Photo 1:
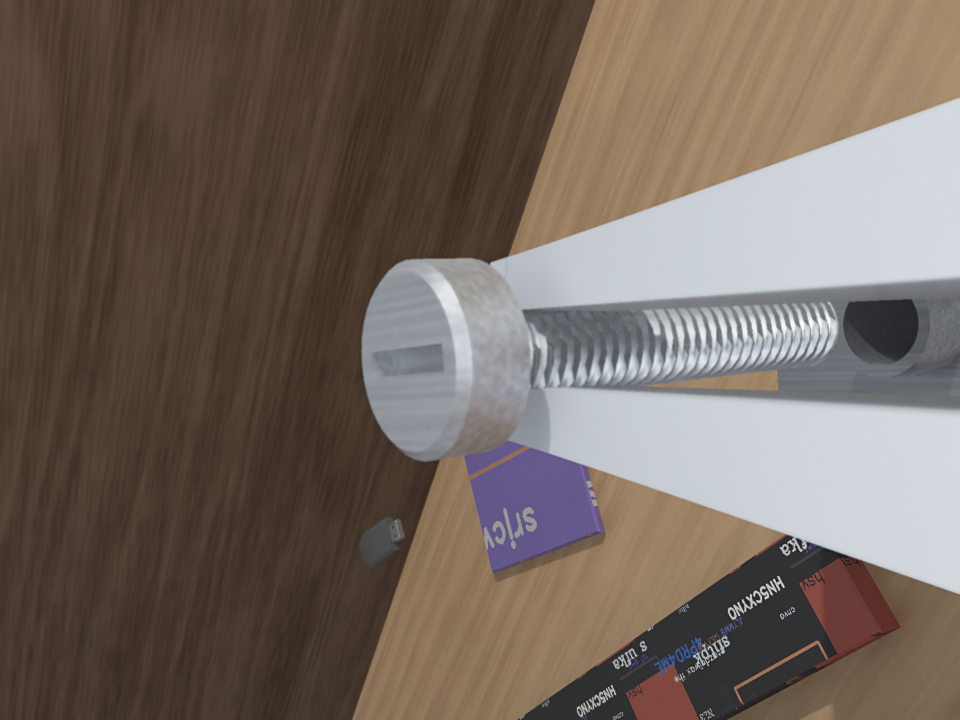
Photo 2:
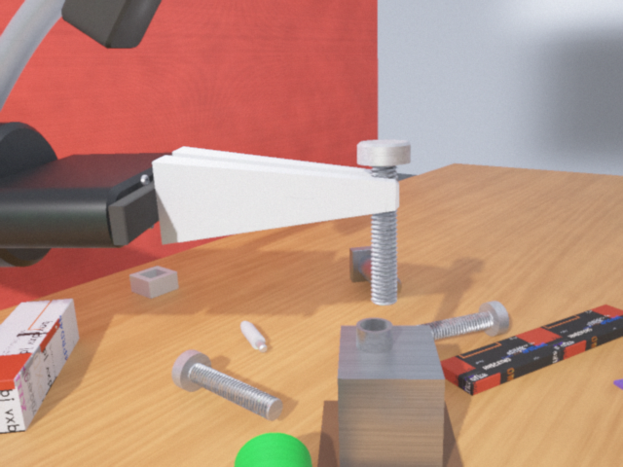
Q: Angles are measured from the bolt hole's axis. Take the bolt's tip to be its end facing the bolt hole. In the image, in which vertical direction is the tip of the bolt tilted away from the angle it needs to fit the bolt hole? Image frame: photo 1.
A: Up

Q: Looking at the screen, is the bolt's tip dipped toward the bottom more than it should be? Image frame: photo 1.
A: No

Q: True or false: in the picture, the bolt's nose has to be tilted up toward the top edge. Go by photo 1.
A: False

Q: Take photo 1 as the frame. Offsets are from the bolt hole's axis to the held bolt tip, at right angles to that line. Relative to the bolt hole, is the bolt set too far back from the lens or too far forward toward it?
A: Too far back from the lens, 4.6 mm.

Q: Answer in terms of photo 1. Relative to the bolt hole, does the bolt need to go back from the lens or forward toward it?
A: Forward toward the lens, 4.6 mm.

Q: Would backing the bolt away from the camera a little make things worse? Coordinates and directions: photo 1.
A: Yes
